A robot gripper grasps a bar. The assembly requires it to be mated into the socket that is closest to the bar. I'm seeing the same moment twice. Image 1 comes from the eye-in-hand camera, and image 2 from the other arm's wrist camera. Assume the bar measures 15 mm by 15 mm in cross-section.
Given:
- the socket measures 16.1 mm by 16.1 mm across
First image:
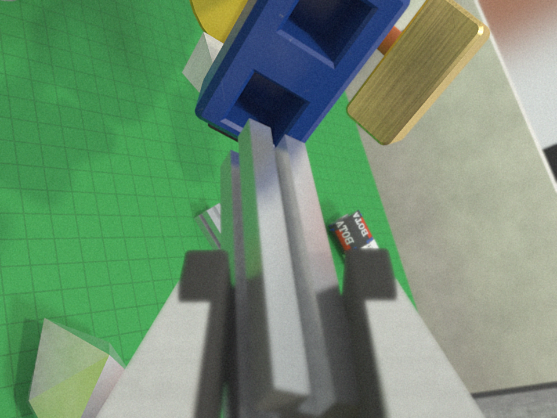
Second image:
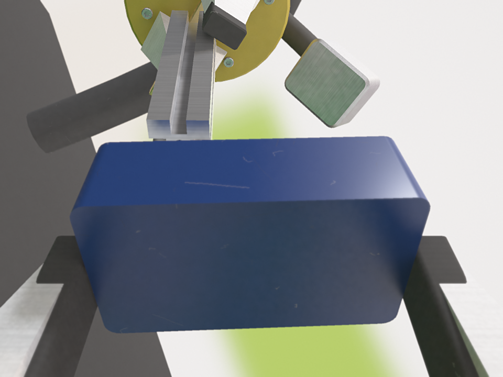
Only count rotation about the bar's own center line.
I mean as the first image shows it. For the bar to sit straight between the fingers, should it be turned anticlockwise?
Yes

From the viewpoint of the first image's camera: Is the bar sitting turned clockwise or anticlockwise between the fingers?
Clockwise

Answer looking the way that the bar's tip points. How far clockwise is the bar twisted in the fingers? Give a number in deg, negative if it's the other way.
+31.3
